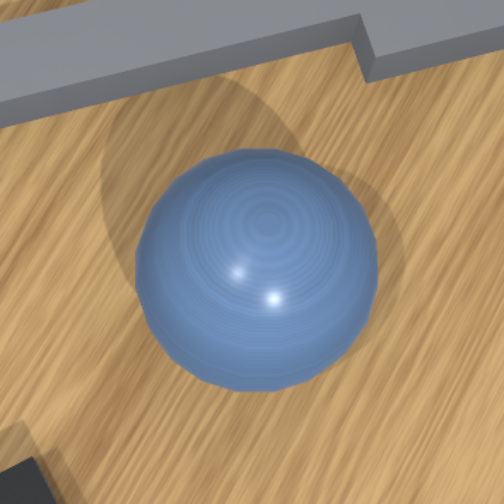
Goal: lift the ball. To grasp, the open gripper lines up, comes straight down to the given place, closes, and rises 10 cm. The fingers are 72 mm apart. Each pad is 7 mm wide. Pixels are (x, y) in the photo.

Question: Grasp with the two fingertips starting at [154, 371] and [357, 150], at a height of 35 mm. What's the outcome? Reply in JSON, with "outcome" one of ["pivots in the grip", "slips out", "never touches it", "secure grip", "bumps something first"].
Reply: {"outcome": "secure grip"}
